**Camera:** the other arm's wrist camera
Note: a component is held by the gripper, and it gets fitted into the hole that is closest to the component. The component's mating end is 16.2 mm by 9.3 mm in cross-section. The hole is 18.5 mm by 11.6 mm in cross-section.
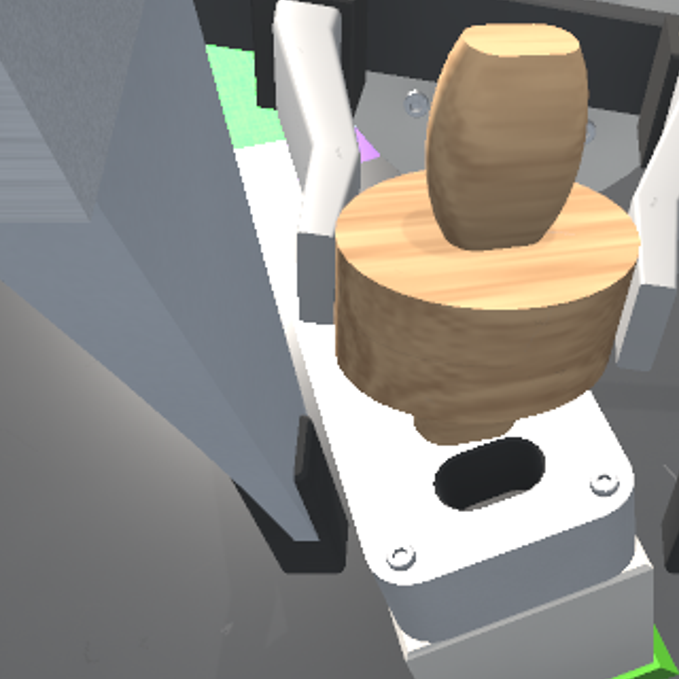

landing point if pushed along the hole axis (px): [480, 485]

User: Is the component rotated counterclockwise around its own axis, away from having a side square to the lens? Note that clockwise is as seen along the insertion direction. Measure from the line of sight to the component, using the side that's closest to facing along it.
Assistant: yes

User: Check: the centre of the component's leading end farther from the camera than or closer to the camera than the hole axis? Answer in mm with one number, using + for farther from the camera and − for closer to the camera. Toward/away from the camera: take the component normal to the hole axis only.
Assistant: -2.0

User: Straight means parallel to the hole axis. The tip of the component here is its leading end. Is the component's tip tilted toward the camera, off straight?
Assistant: Yes.

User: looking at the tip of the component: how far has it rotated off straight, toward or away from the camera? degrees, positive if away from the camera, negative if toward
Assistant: -4°

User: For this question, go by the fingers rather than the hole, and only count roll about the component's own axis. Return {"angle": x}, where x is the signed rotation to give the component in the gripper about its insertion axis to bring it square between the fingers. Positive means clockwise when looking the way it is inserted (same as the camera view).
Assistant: {"angle": 25}
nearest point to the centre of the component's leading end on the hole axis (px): [474, 409]
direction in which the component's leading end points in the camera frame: [-0.14, 0.65, 0.75]
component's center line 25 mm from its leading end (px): [484, 286]
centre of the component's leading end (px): [464, 422]

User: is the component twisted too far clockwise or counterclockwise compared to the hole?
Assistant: counterclockwise

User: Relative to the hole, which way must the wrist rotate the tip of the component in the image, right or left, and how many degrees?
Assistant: Right, 17 degrees

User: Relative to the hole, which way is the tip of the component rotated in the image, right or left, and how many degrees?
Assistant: Left, 17 degrees
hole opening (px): [489, 473]
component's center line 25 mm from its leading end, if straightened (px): [433, 300]
